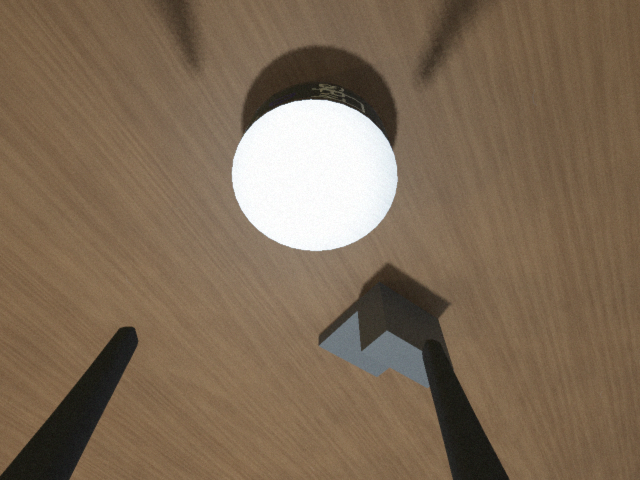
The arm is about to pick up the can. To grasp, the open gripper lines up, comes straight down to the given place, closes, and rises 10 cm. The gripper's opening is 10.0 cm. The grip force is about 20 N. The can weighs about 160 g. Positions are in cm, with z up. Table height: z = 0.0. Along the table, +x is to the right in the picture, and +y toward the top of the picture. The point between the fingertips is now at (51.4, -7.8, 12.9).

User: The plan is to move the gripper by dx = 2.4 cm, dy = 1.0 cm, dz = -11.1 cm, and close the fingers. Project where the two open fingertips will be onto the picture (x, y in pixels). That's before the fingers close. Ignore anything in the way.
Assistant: (251, 173) and (430, 182)

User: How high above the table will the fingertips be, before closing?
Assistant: 1.8 cm

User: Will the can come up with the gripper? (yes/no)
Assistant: no

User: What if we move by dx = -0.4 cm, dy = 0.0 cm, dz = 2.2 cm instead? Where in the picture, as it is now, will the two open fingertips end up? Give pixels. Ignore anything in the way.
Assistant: (96, 389) and (425, 403)

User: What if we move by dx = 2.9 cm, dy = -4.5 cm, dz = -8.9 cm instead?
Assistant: (263, 275) and (434, 283)

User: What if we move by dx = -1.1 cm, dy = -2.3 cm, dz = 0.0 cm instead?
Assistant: (122, 376) and (386, 387)

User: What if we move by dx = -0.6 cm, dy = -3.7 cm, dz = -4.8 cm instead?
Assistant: (180, 315) and (382, 324)
